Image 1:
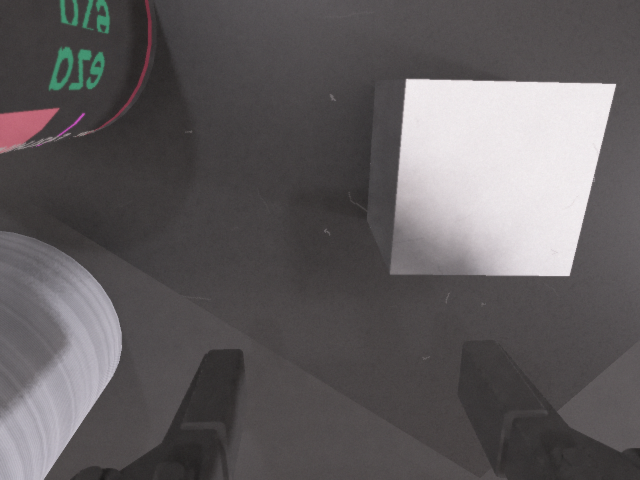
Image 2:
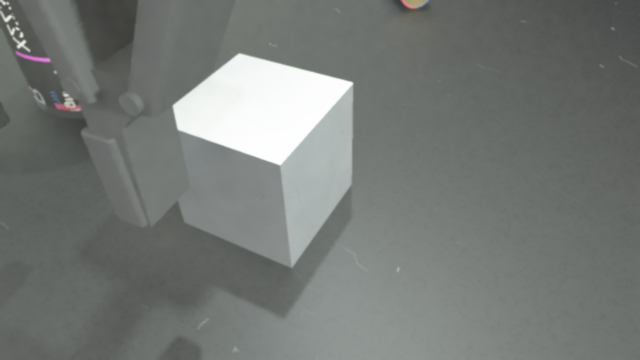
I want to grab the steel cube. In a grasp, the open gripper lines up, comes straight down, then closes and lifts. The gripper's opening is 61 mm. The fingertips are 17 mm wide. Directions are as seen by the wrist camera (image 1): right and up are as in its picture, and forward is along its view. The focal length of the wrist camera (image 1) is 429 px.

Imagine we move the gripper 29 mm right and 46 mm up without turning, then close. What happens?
It's held firmly, and lifts cleanly.

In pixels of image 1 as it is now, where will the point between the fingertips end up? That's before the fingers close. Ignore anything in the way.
[455, 210]

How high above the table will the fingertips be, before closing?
35 mm

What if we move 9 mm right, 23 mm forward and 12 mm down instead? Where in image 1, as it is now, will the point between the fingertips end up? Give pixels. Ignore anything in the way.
[375, 387]
